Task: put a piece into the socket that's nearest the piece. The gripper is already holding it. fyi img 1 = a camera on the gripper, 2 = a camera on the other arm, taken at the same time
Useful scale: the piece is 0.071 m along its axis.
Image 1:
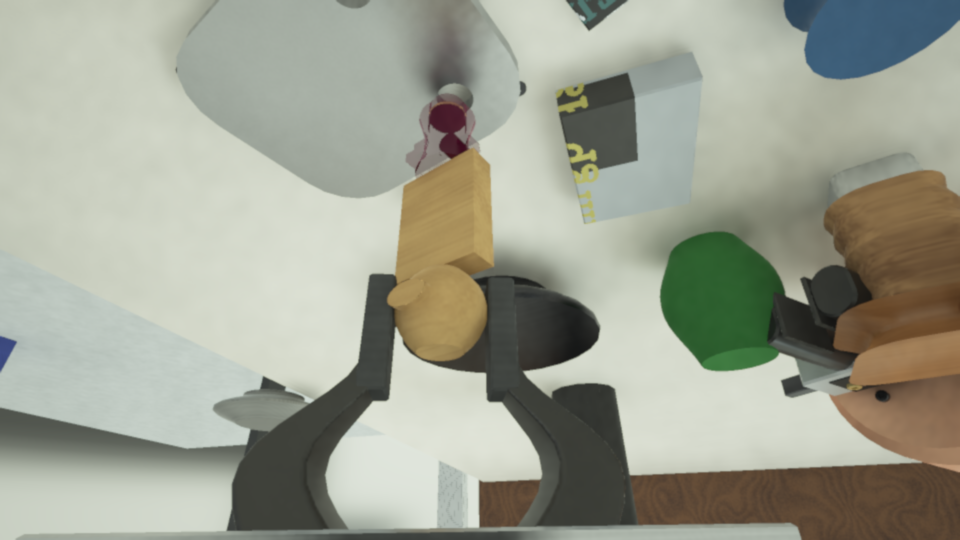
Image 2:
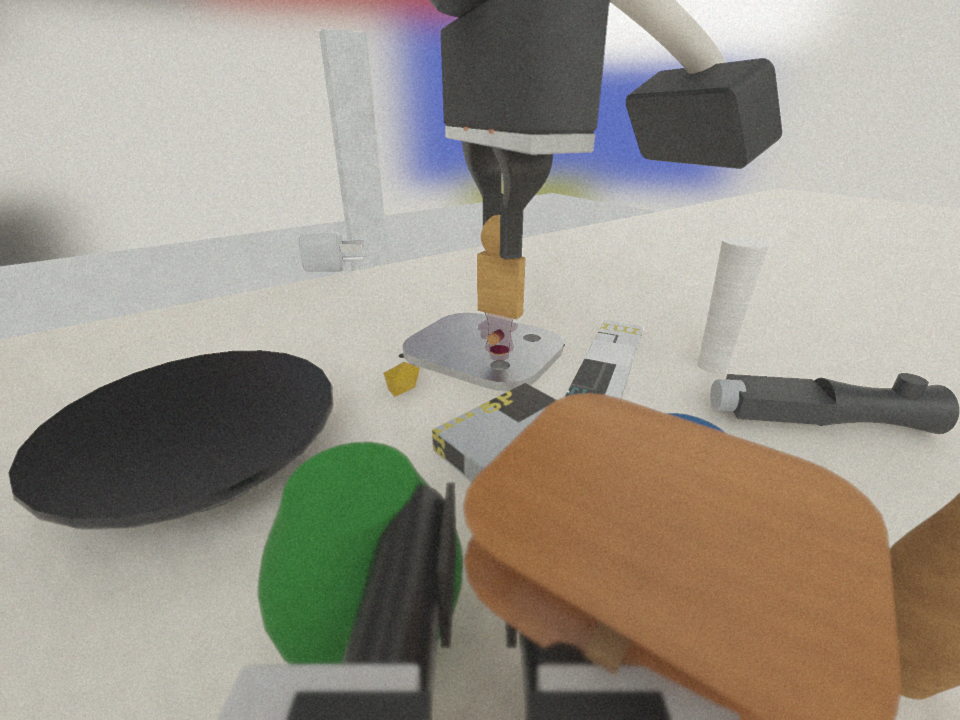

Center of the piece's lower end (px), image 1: [447, 108]
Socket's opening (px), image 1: [455, 99]
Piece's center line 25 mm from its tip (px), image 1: [445, 176]
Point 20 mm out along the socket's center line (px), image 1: [454, 150]
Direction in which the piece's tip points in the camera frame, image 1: [-0.01, -0.86, 0.51]
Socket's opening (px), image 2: [500, 365]
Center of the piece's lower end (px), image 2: [499, 356]
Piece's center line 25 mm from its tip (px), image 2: [500, 312]
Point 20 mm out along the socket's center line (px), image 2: [500, 330]
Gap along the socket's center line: 4.0 mm
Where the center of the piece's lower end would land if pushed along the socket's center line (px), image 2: [499, 363]
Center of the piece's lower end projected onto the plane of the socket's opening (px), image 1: [448, 98]

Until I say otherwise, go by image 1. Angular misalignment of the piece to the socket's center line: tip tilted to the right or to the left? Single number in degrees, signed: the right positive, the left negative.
0

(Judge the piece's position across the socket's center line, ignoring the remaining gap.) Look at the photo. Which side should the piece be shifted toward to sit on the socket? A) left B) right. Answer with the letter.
B

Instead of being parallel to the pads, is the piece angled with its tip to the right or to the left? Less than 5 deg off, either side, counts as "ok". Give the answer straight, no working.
ok

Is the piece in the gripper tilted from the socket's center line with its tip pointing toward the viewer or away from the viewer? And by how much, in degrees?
0 deg

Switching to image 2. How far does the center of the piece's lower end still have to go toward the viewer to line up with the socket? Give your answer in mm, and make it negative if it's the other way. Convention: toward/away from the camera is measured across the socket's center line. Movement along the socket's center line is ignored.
1.9

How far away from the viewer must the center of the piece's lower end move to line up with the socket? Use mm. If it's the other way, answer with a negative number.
-1.9

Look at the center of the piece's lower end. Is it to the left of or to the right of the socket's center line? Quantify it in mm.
0.5 mm left
